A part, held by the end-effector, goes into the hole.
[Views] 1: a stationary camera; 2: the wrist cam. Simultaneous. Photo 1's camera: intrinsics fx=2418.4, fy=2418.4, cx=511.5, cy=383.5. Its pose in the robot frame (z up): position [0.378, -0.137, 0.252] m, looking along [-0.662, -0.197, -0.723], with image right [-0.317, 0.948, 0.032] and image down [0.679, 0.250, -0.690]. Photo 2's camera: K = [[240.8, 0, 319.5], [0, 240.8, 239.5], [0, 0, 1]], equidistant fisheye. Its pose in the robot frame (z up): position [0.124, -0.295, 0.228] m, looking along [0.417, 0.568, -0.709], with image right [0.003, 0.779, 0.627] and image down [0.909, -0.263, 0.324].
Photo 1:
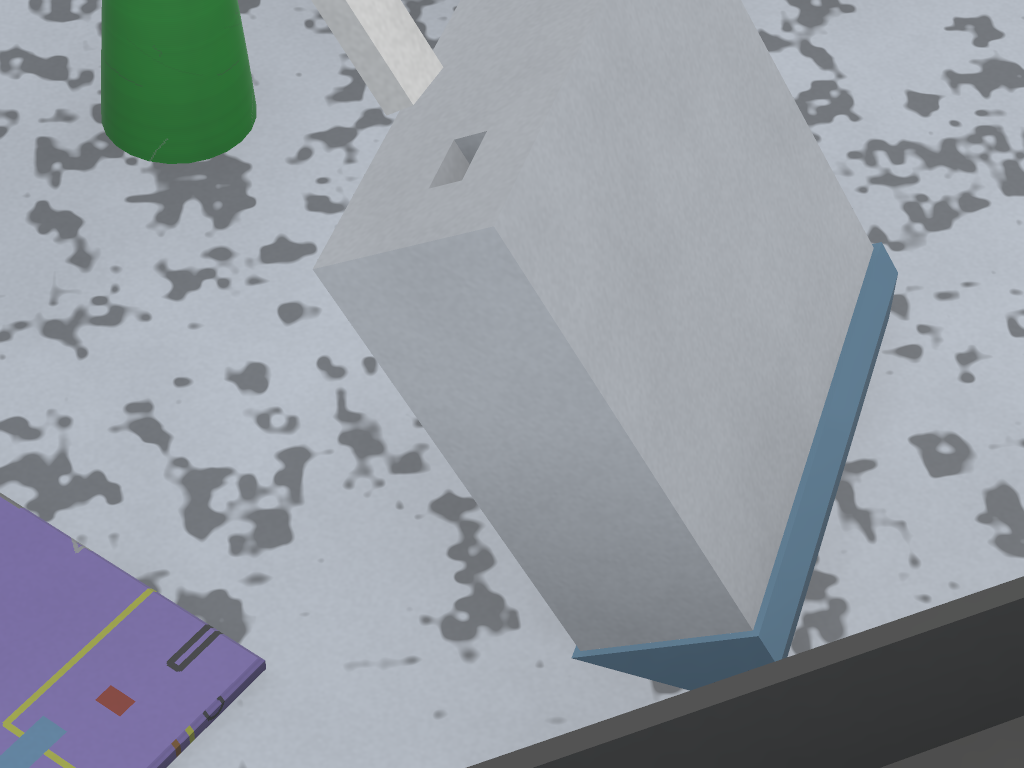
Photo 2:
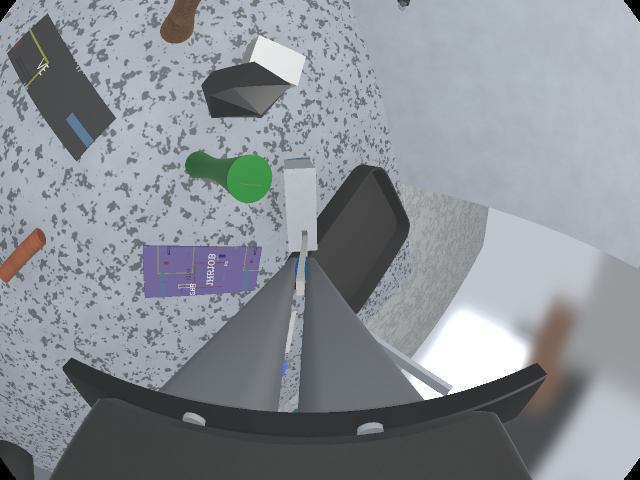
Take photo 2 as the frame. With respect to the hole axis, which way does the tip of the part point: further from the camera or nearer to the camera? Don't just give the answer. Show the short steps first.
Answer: If it were straight, the part would be seen about 25° from end-on
It's seen about 18° from end-on
Its rear end leans 25 - 18 = 7° nearer to the camera, so its tip points further from the camera
So: further

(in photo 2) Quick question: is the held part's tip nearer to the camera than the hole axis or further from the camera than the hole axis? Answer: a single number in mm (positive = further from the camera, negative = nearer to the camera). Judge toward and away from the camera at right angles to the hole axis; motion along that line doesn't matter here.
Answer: 0.0
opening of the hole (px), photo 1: (457, 159)
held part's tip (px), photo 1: (415, 91)
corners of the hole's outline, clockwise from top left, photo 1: (453, 139), (486, 130), (462, 180), (428, 188)
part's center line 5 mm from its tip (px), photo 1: (389, 50)
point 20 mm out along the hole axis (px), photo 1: (359, 6)
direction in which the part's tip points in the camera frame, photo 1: [0.51, 0.77, 0.37]
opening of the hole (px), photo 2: (304, 235)
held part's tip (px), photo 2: (305, 240)
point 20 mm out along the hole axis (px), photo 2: (306, 246)
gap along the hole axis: 9.1 mm
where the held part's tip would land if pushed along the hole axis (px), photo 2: (304, 235)
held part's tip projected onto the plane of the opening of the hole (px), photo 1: (458, 159)
